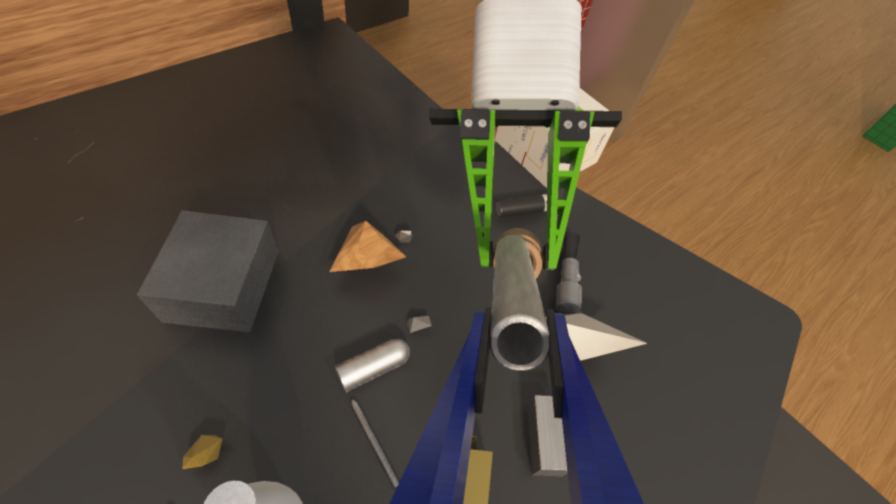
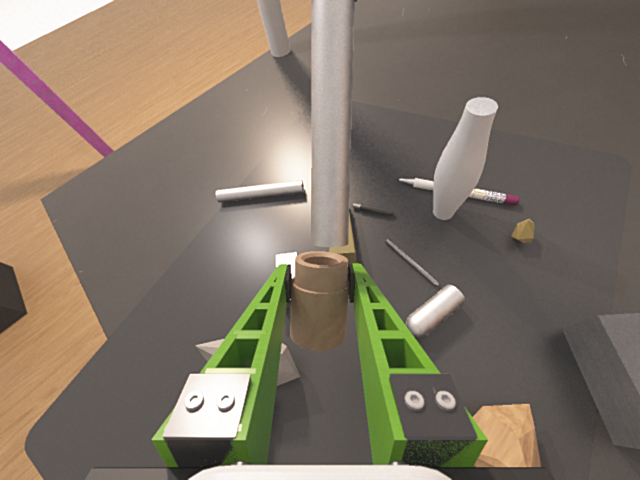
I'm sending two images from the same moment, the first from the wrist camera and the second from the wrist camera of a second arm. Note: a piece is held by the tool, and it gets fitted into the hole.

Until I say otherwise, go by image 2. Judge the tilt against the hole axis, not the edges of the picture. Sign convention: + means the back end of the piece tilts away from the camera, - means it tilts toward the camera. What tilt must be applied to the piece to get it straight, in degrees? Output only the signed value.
-3
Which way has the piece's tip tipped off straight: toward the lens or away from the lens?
Toward the lens, by 3°.
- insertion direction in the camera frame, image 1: [0.14, -0.18, 0.97]
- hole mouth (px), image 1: (517, 263)
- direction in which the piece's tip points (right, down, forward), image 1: [0.10, -0.23, 0.97]
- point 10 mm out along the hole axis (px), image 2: (322, 239)
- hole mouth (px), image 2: (321, 258)
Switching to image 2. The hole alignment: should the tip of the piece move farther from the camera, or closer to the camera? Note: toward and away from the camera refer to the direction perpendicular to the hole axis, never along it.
farther
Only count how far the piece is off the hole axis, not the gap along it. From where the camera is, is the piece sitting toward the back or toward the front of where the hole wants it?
front
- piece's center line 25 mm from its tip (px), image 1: (512, 261)
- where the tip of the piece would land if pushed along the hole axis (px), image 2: (328, 264)
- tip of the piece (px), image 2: (329, 243)
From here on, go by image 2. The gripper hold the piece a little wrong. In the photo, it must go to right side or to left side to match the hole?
Left side
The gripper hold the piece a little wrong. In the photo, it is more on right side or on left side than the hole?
Right side
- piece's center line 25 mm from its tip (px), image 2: (330, 190)
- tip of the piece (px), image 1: (511, 250)
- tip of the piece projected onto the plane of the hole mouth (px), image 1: (512, 247)
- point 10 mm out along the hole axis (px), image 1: (517, 267)
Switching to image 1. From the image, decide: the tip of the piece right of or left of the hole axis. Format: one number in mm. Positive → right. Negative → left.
-3.2
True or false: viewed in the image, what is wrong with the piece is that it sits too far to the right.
False
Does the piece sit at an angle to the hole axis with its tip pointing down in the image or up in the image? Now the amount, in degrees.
3° up
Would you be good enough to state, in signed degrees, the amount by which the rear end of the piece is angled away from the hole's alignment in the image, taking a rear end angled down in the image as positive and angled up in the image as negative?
+3°
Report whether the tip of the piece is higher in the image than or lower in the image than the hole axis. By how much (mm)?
9.4 mm higher
